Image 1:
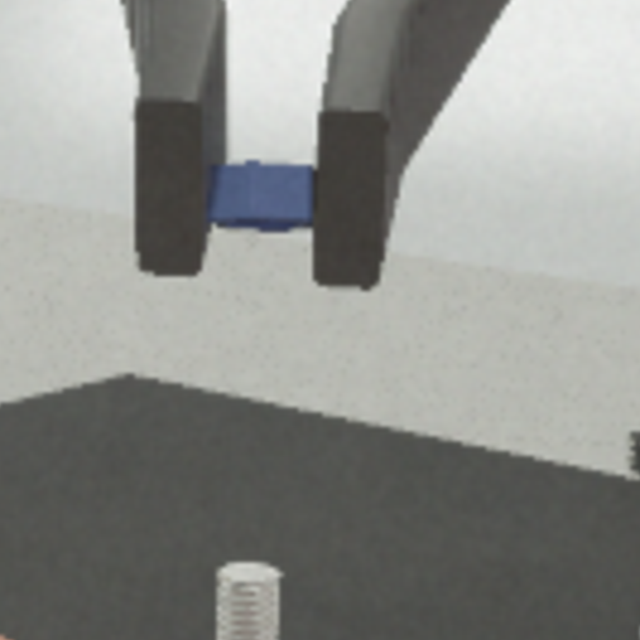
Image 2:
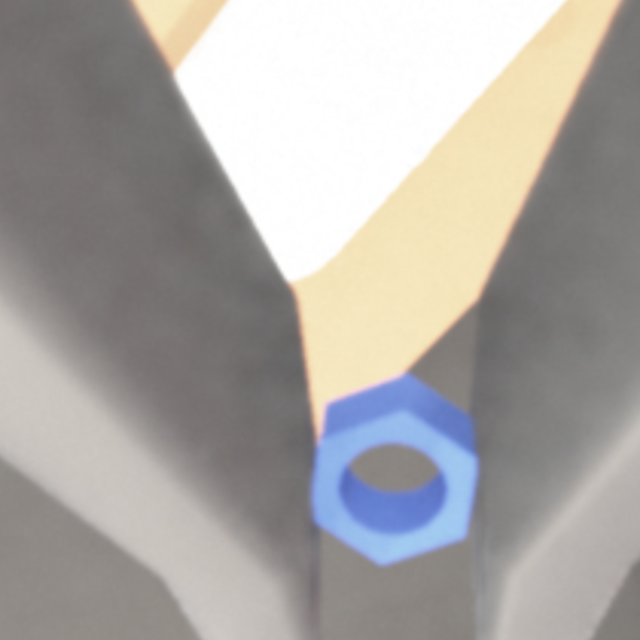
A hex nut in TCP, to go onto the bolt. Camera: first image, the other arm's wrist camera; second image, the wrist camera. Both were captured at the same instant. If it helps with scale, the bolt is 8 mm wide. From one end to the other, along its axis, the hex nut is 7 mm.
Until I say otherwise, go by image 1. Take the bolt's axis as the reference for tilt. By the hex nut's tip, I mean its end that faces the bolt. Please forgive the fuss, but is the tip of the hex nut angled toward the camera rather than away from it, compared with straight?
Yes
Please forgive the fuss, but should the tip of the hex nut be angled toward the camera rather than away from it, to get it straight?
No
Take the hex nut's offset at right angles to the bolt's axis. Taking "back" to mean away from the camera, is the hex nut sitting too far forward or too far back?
too far forward
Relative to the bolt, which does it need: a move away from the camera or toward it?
away
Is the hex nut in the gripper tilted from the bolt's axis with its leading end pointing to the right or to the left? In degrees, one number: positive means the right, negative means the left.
1
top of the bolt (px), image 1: (249, 571)
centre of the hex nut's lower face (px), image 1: (263, 225)
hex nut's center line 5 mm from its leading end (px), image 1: (264, 184)
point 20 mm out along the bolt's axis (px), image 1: (256, 416)
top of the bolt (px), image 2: (392, 140)
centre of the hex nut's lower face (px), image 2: (395, 448)
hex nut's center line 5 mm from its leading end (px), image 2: (393, 478)
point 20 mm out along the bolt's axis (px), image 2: (393, 263)
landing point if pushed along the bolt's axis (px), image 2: (392, 147)
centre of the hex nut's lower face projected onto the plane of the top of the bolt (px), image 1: (248, 574)
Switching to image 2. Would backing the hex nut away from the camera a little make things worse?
Yes
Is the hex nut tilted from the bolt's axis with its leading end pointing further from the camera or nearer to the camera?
further
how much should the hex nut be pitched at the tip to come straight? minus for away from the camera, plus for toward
+15°
